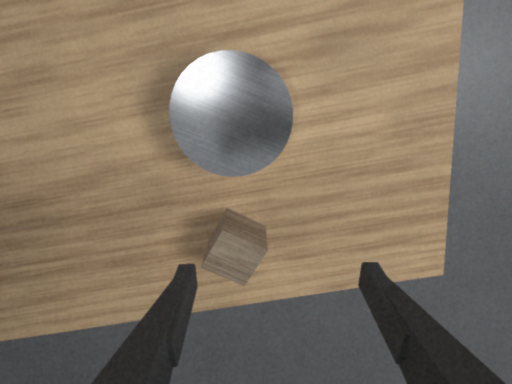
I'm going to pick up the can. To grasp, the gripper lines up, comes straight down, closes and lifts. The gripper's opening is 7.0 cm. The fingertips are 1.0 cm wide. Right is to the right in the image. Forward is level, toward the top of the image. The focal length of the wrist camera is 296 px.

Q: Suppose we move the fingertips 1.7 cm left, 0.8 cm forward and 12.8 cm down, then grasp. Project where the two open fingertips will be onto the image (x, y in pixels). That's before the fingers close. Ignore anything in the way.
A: (202, 166) and (287, 165)

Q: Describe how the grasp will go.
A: A finger catches its edge, and pushes it aside.
